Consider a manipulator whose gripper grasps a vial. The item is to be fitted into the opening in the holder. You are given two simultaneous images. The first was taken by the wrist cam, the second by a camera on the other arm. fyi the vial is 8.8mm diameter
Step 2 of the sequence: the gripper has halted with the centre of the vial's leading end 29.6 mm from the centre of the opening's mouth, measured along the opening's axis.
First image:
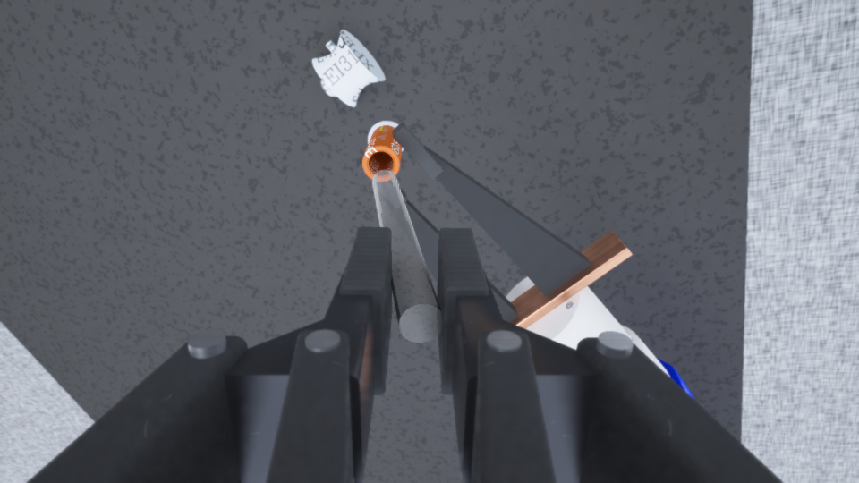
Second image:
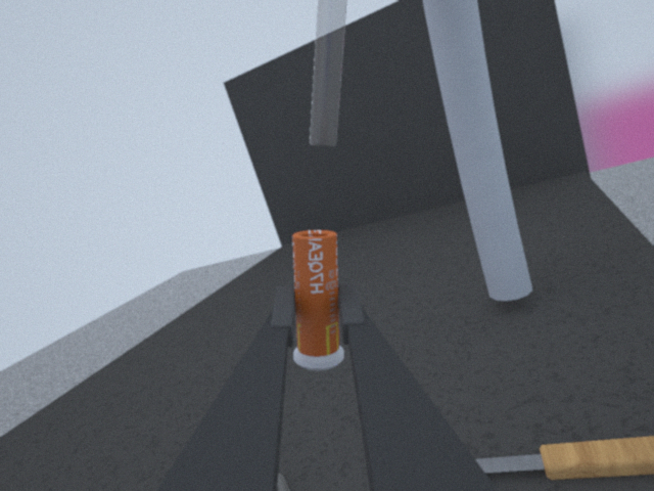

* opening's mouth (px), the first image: (381, 164)
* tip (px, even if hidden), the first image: (384, 181)
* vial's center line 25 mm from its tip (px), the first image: (390, 205)
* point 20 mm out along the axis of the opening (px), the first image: (377, 178)
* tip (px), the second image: (322, 145)
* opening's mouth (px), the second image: (314, 233)
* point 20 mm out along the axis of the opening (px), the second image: (312, 175)
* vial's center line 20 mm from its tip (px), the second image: (327, 81)
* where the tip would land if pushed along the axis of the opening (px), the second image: (325, 233)
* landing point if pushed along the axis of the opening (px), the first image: (388, 159)
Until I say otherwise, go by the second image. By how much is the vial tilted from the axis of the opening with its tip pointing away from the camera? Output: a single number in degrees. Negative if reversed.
6
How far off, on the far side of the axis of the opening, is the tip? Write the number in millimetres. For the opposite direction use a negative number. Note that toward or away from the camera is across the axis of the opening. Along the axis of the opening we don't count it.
-0.5
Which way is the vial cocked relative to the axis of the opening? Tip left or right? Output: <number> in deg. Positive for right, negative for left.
-6
